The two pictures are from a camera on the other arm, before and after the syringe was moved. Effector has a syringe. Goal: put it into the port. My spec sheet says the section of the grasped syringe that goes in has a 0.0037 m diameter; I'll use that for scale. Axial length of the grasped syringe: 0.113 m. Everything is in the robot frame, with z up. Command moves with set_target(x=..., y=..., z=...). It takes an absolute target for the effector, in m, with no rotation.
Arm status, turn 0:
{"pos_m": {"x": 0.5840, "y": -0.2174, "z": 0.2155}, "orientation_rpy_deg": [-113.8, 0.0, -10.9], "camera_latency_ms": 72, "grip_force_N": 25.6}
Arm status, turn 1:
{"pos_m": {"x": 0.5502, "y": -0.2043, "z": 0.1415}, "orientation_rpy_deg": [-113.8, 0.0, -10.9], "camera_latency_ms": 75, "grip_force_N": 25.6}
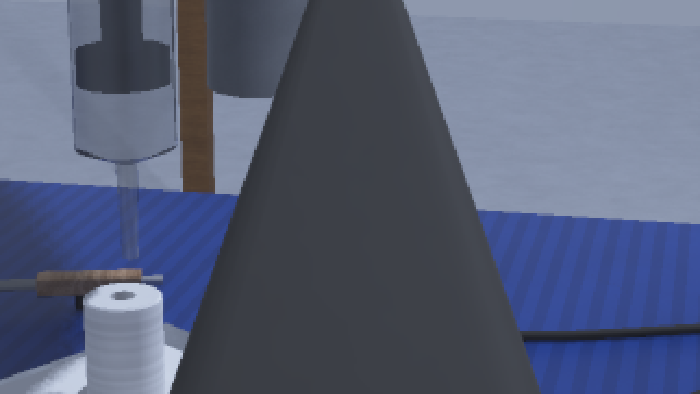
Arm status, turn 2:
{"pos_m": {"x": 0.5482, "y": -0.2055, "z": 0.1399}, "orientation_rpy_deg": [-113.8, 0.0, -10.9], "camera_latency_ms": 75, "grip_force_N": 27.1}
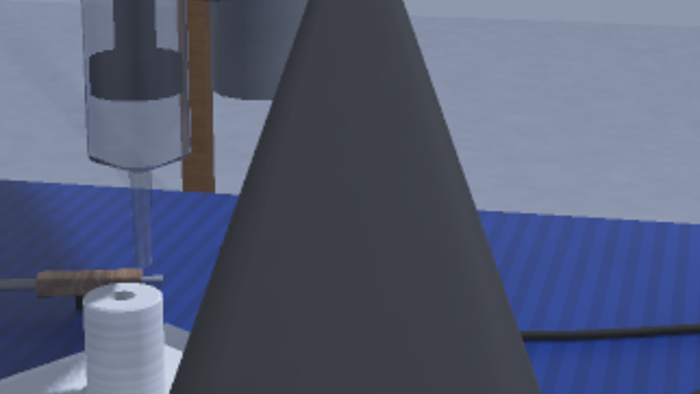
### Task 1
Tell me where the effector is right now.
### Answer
{"x": 0.5482, "y": -0.2055, "z": 0.1399}
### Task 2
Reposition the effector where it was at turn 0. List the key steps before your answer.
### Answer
Now at {"x": 0.5482, "y": -0.2055, "z": 0.1399}
Move by {"x": 0.0358, "y": -0.0119, "z": 0.0756}
x: 0.5482 + 0.0358 = 0.5840
y: -0.2055 - 0.0119 = -0.2174
z: 0.1399 + 0.0756 = 0.2155
Final answer: set_target(x=0.5840, y=-0.2174, z=0.2155)
